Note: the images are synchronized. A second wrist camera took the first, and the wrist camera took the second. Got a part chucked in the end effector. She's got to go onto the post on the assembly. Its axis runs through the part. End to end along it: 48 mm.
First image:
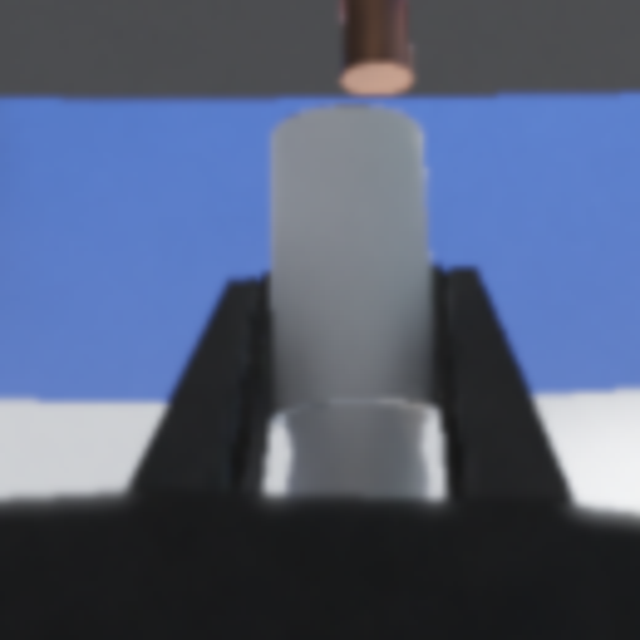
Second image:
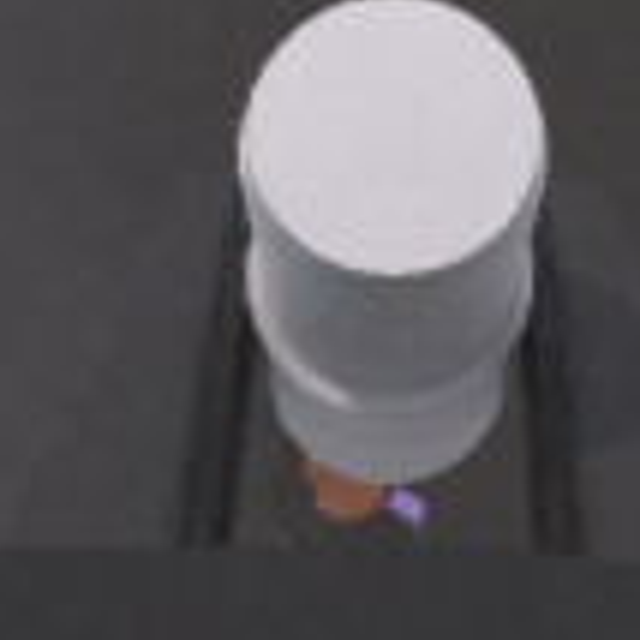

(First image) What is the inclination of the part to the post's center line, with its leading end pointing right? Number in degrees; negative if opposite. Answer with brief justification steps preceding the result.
Leading end at (346, 134)
30 mm back along its center line: (358, 486)
If it were straight, that would be at (358, 486)
The difference has a component of 0.0 px left
At about 13.04 px/mm, that's 0.0 / 13.04 = 0.0 mm
Its rear end leans asin(0.0 / 30) = 0° that way
Final answer: 0
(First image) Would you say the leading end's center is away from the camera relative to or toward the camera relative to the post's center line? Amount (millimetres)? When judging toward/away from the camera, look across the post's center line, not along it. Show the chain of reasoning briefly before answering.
Leading end at (346, 134), post at (377, 79)
Gap along the axis ≈ 5.7 mm
Pushed straight on, it lands at (344, 74)
Its miss has a component of 6.5 px toward the camera
Scale that way ≈ 5.09 px/mm
Offset = 6.5 / 5.09 = 1.3 mm
Final answer: Toward, 1.3 mm
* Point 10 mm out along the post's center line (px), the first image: (382, 185)
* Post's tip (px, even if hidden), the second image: (338, 362)
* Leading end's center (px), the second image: (387, 370)
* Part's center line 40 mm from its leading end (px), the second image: (392, 190)
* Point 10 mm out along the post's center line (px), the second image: (335, 329)
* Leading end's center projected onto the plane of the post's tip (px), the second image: (386, 387)
